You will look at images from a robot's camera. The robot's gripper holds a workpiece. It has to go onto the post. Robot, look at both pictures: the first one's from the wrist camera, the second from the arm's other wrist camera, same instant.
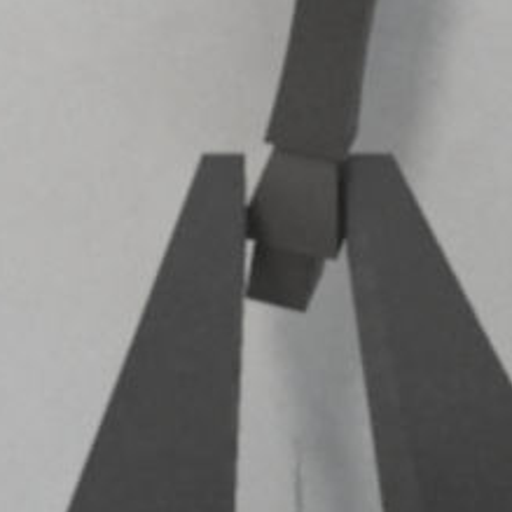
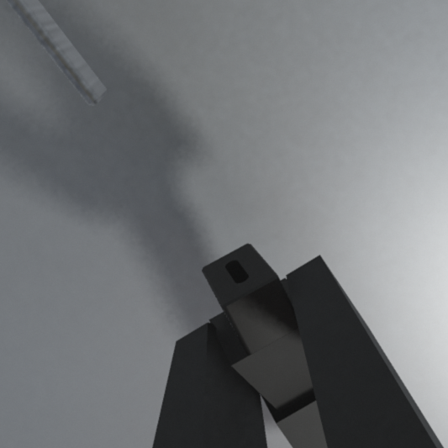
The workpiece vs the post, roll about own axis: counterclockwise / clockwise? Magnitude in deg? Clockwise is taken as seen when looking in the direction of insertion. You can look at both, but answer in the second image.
clockwise, 13 deg

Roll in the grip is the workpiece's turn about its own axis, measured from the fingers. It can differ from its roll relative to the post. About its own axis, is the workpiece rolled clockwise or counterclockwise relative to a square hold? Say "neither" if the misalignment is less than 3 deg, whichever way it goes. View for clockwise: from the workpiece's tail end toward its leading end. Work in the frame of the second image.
clockwise

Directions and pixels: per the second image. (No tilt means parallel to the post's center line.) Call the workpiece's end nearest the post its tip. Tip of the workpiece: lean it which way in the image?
Left

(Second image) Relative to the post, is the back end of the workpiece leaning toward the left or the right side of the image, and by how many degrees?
Toward the left side, 10 degrees

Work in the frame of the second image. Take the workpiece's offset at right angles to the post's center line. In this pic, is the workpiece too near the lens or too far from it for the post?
Too near

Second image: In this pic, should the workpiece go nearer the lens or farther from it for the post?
Farther

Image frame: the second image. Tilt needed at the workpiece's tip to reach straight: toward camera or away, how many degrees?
Away, 4°

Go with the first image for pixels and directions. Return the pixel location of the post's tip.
(296,449)

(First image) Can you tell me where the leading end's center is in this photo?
(285,285)

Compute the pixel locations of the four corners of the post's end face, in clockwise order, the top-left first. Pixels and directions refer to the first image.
(292,436), (298,436), (299,463), (293,463)

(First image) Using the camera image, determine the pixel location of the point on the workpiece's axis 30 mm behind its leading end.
(324,70)

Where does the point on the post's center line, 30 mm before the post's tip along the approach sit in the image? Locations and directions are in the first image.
(292,267)

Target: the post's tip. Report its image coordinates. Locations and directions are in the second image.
(100,99)

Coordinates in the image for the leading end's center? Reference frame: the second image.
(236,271)

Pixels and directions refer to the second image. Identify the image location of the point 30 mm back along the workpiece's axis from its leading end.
(315,426)

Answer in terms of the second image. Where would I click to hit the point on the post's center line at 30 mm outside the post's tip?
(233,271)

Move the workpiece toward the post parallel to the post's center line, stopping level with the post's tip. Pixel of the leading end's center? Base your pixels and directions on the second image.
(102,99)

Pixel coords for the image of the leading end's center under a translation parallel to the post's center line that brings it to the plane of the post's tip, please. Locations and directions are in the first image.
(288,463)

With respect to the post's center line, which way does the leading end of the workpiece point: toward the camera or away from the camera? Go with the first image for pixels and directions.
toward

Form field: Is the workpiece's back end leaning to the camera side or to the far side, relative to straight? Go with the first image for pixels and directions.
The back end leans 2° to the far side.
